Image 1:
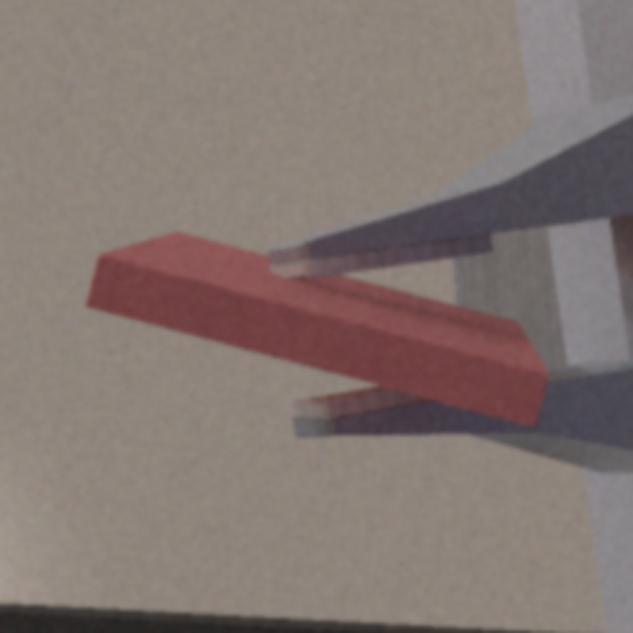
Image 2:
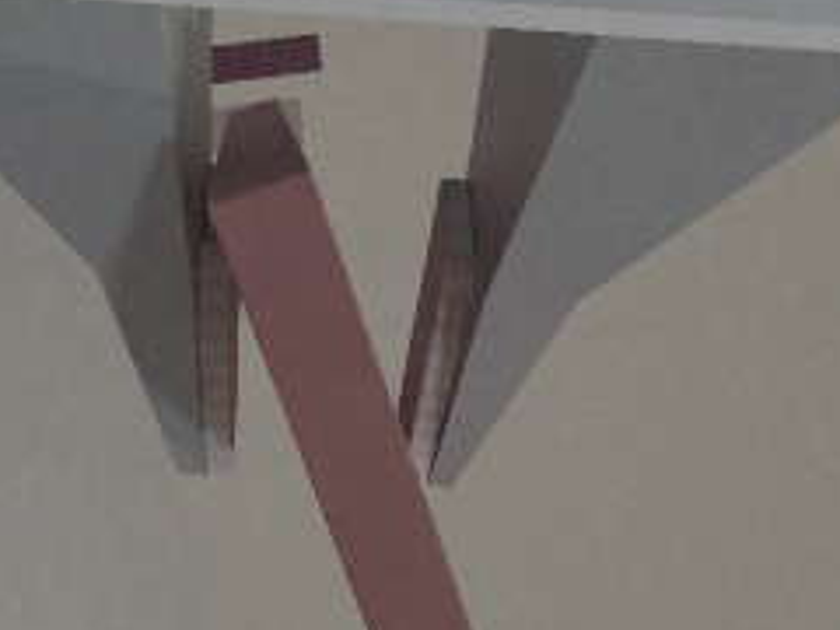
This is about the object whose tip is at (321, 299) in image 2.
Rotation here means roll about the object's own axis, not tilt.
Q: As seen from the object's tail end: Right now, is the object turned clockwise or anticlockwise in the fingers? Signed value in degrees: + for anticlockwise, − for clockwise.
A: 23
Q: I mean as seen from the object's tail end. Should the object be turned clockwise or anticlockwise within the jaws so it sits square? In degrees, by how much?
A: 23° clockwise
